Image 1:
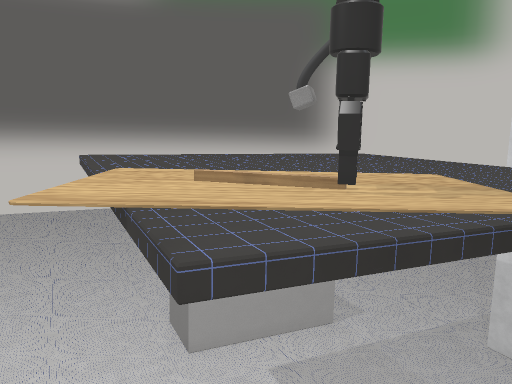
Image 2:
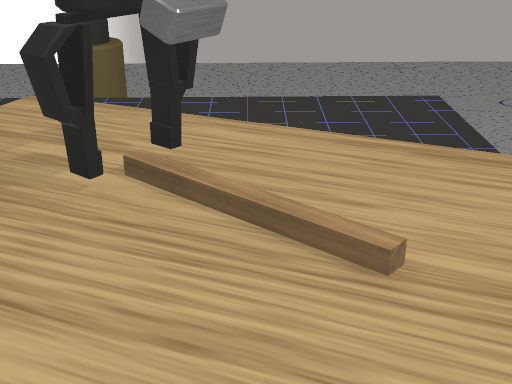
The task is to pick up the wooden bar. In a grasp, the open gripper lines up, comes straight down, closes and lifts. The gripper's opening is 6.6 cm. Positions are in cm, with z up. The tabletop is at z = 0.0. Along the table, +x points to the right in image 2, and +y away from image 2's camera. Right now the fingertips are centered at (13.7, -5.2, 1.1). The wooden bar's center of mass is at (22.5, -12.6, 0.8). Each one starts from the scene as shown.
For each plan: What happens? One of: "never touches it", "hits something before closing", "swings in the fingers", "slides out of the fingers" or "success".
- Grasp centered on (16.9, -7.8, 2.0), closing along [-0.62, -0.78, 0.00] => never touches it
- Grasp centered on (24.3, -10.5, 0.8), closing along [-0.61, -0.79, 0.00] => hits something before closing
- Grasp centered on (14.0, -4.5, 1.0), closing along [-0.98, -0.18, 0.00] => slides out of the fingers
